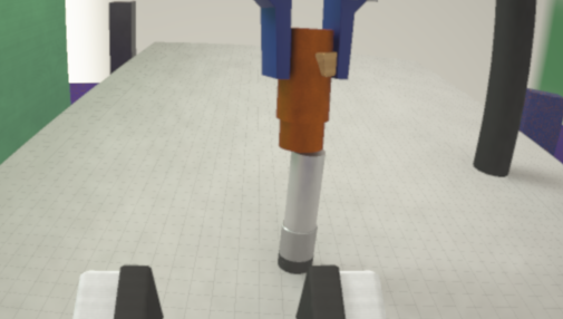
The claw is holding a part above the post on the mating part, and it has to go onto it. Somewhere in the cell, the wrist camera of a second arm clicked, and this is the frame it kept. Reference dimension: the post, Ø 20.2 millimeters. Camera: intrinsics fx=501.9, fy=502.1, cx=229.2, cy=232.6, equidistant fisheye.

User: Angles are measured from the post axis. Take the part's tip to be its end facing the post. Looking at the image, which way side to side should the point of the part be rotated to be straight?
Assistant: Left

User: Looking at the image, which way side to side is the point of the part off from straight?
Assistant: Right

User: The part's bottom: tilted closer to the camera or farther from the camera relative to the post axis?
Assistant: Closer

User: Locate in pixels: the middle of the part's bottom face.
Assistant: [300, 147]

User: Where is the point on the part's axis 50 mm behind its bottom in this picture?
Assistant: [305, 61]

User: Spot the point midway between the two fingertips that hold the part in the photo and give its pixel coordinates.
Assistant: [305, 76]

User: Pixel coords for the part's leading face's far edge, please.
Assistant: [301, 141]

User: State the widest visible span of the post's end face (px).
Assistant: 35 px

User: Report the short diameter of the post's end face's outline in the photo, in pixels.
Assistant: 12 px

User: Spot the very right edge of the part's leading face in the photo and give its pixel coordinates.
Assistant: [323, 148]

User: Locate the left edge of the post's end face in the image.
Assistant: [291, 148]

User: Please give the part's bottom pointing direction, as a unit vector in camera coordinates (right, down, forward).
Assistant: [-0.02, 0.91, 0.41]

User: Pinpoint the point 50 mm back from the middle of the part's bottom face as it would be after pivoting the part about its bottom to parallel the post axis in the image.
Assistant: [308, 62]

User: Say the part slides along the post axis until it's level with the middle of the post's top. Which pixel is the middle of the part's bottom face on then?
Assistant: [300, 149]
